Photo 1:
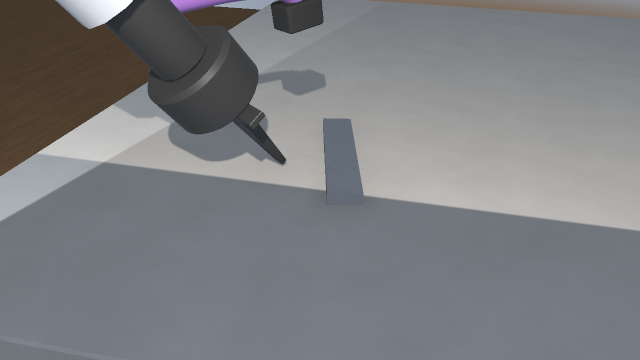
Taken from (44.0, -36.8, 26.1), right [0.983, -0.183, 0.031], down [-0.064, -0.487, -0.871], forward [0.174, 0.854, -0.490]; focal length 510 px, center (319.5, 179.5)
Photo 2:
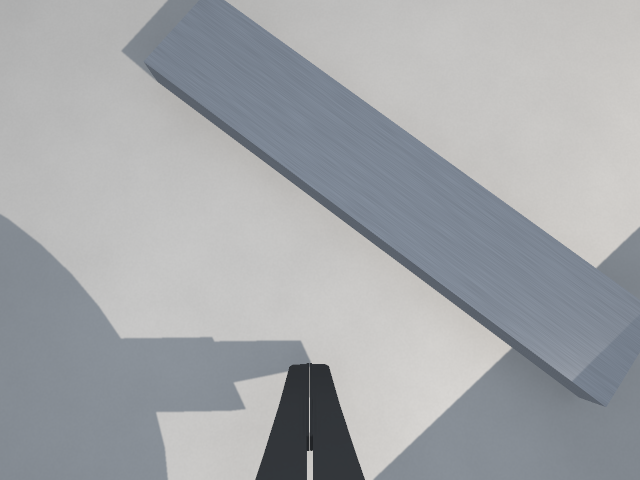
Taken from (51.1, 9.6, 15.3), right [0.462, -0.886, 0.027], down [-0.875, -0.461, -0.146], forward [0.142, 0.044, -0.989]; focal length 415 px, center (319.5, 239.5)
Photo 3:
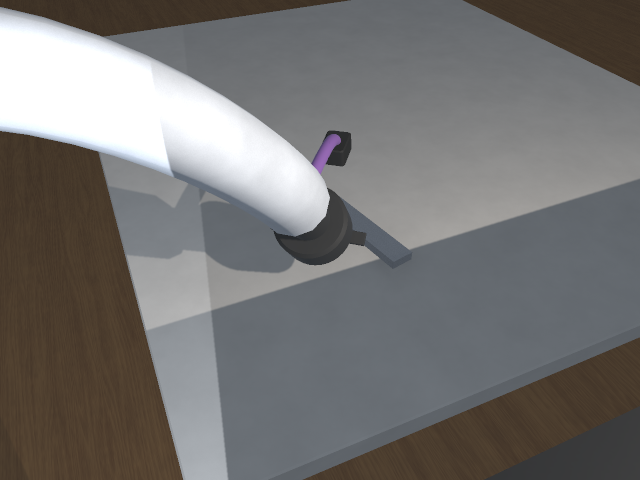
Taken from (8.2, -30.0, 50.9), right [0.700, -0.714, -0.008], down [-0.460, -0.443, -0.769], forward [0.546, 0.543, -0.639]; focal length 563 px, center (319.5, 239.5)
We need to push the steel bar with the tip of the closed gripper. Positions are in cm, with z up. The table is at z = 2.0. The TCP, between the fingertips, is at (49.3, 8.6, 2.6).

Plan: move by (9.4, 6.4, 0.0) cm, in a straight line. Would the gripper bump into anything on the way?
Yes.

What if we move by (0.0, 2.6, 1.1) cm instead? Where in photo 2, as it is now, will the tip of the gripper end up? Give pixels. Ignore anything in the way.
(223, 330)
